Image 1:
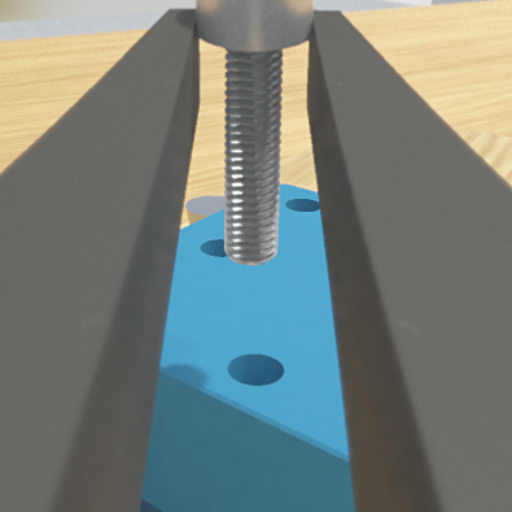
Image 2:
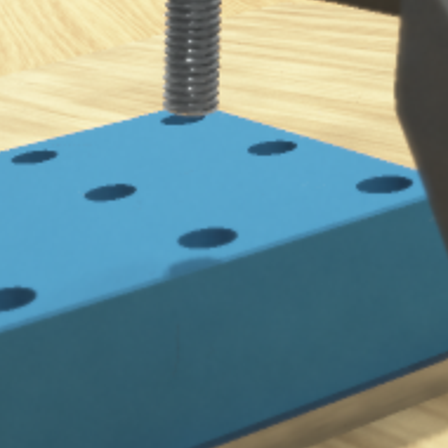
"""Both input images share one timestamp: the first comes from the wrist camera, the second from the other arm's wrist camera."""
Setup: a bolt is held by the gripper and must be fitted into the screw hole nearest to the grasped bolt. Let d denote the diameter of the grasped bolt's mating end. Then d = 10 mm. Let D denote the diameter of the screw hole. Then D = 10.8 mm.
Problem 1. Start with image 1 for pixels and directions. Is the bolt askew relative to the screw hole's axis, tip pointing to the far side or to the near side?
Far side
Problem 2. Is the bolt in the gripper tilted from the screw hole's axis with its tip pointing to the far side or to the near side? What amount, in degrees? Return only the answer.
9° to the far side
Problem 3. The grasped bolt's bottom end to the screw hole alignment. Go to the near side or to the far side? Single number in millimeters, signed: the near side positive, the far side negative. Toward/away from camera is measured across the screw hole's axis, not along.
-1
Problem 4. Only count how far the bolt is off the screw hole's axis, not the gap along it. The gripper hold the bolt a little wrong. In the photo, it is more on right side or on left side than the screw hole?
Left side
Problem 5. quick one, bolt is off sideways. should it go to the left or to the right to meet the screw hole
to the right
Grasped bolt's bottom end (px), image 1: (251,251)
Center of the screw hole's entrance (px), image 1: (255,369)
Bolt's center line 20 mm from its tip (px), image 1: (252,153)
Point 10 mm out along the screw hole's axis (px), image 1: (257,321)
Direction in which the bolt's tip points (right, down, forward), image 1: [-0.01, 0.92, 0.38]
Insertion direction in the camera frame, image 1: [-0.02, 0.97, 0.23]
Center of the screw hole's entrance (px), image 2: (207,238)
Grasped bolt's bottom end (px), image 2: (190,108)
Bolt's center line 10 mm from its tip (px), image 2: (191,52)
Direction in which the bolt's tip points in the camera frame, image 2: [-0.01, 0.96, 0.30]
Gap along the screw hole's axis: 24 mm
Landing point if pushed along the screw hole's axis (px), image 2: (207,241)
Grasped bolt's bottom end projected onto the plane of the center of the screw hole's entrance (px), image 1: (247,370)
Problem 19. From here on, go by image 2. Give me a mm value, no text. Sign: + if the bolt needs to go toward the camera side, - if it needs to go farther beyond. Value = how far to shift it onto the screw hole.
-2
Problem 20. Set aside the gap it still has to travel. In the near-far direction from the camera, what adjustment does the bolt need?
Move it farther from the camera.
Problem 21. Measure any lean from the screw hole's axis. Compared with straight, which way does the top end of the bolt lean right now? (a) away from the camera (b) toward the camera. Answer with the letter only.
b
